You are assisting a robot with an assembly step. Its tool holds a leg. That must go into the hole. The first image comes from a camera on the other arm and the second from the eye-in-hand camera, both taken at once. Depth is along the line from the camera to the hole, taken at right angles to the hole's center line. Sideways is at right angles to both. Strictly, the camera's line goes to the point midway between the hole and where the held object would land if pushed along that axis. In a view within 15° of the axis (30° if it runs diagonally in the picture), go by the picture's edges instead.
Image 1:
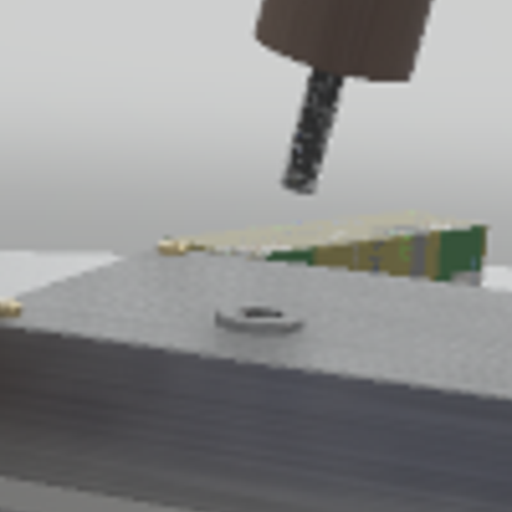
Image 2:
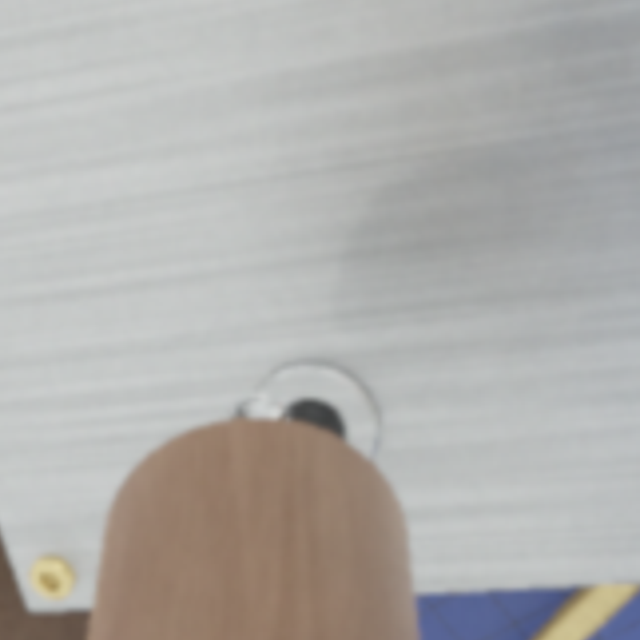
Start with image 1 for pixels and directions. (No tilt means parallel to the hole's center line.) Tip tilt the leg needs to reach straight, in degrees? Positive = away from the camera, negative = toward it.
-8.1°

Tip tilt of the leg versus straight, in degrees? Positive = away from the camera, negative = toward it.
+8.1°

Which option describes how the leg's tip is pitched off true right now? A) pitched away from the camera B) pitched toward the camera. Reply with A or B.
A

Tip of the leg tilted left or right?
Left

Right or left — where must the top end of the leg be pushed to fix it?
It must be pushed to the left.

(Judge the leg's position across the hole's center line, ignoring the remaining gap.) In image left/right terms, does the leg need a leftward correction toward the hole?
Yes

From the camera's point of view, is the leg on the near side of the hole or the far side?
The far side.
